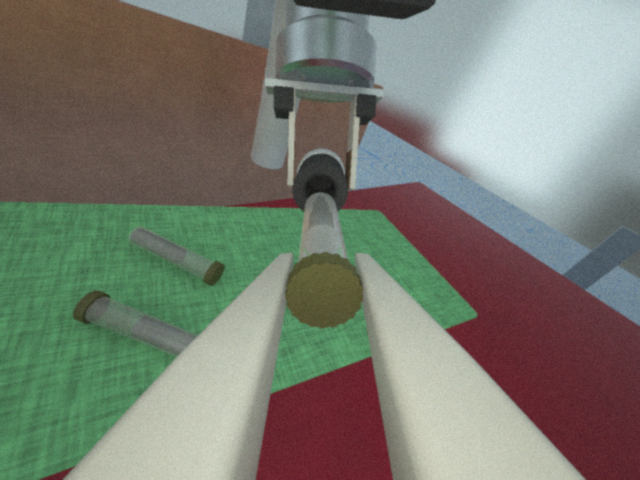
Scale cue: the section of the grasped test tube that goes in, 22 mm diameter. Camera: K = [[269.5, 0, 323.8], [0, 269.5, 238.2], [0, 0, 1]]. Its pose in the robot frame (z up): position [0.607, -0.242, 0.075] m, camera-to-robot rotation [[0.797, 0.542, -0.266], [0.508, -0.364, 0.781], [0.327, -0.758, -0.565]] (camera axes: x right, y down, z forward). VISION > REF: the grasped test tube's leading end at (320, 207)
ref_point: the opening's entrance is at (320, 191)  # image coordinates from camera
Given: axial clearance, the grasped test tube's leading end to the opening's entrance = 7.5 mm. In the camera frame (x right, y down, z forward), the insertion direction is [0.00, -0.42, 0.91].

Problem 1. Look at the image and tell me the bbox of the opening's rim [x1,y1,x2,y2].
[304, 175, 335, 206]
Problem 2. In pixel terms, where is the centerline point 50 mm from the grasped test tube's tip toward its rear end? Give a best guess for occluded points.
(321, 234)
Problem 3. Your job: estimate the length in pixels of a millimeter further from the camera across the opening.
1.4
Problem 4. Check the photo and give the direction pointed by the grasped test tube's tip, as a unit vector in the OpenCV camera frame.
[-0.03, -0.40, 0.92]
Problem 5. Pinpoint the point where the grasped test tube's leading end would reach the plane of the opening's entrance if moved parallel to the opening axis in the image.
(320, 204)
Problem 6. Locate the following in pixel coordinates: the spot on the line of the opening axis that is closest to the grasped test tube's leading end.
(320, 194)
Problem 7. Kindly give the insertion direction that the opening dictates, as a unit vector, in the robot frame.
[-0.47, 0.86, -0.19]
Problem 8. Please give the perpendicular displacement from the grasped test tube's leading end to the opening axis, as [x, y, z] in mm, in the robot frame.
[-3.7, -0.1, 8.7]
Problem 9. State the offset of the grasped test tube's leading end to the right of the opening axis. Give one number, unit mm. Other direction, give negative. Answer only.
+1
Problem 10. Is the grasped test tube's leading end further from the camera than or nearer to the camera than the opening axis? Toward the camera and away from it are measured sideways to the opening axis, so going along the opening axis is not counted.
Further
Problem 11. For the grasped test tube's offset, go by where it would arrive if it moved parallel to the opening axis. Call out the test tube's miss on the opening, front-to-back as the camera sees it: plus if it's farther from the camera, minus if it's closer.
+9 mm
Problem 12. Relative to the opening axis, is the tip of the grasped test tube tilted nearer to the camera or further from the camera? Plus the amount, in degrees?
Further, 2°
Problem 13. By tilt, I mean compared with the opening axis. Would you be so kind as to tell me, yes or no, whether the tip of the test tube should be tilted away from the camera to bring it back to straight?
No
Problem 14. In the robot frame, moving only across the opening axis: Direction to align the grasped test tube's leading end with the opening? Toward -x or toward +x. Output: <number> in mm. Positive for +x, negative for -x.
-4
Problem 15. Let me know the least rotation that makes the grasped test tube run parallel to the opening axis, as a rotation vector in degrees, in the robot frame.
[2, 1, -1]
